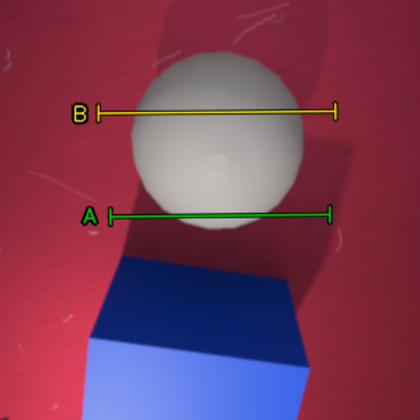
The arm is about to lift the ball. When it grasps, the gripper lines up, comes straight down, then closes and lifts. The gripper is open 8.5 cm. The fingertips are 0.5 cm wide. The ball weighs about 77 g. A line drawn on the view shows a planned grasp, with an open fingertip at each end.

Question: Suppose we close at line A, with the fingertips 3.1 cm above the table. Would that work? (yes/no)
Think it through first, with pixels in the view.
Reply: Open fingertips: (110, 216) and (329, 214)
Way in: clear.
The fingers overlap it by 1.8 cm from their tips.
They meet a corner or a slope.
That's too steep for friction to hold.
Answer: no
